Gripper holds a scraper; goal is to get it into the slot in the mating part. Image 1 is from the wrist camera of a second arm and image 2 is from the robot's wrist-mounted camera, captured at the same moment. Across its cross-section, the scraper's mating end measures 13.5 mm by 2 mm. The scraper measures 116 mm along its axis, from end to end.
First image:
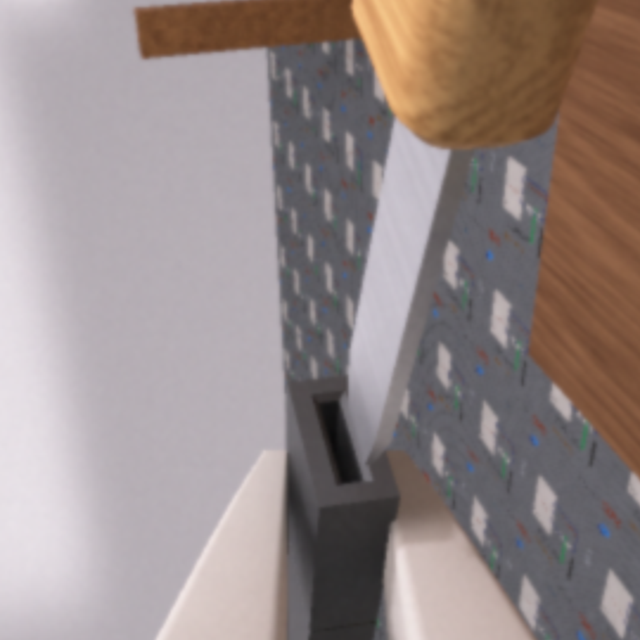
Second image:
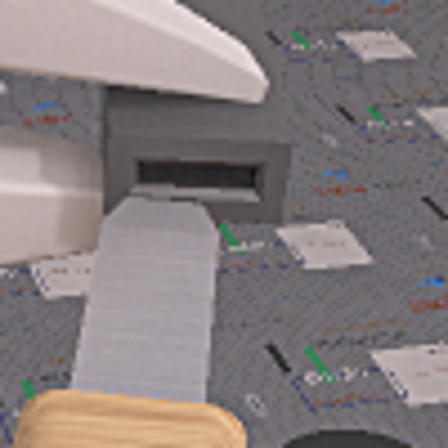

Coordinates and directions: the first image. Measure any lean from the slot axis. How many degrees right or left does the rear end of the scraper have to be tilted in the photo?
4° left.
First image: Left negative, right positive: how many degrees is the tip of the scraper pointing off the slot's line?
-4°
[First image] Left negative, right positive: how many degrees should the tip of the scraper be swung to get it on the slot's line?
4°
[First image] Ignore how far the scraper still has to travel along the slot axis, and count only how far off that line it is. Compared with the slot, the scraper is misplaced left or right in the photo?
Right
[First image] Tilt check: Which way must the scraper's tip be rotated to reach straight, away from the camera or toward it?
The tip must be rotated 5° toward the camera.
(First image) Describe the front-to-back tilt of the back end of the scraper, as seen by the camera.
Leaning toward the camera
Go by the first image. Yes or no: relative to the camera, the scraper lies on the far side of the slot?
No
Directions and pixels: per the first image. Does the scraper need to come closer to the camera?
No.
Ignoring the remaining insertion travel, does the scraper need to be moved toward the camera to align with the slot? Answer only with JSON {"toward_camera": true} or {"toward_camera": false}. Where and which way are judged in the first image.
{"toward_camera": false}
